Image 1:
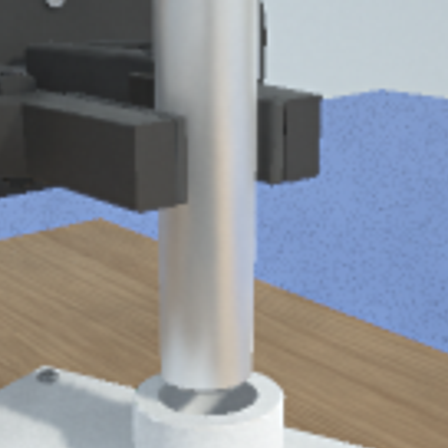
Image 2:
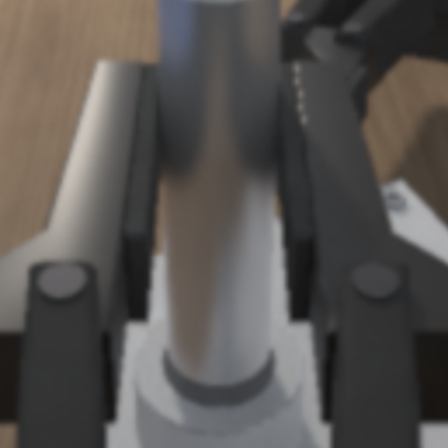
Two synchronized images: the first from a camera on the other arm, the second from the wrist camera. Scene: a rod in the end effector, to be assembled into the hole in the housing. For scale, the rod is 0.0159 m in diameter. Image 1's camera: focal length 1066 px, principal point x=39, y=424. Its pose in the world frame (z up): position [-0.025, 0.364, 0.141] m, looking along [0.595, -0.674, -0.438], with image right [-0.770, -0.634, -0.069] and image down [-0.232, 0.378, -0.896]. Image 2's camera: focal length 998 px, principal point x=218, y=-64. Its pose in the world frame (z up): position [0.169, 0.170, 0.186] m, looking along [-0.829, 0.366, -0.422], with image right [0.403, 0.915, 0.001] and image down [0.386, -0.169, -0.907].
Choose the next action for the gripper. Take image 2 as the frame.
It's lined up and straight, so slide it straight in.
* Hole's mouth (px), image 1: x=207, y=394
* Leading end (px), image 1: x=206, y=379
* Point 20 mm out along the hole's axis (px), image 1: x=207, y=286
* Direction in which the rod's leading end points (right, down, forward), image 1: [0.07, 0.90, 0.43]
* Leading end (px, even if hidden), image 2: x=218, y=349
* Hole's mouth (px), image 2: x=218, y=360
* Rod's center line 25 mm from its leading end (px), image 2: x=218, y=220
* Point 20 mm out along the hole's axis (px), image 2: x=219, y=260
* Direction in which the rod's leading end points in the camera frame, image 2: [0.00, 0.90, 0.43]
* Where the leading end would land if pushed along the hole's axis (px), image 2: x=218, y=362
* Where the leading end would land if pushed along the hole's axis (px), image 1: x=206, y=393

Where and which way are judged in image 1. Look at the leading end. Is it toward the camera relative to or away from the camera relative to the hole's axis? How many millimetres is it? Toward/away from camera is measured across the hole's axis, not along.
Away, 0.3 mm
